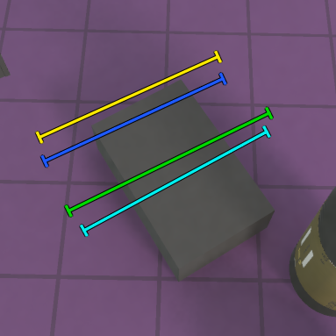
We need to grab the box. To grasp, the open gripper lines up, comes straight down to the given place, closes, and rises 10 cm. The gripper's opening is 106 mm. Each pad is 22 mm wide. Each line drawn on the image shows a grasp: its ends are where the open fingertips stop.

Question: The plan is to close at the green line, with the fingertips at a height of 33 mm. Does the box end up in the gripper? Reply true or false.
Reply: false
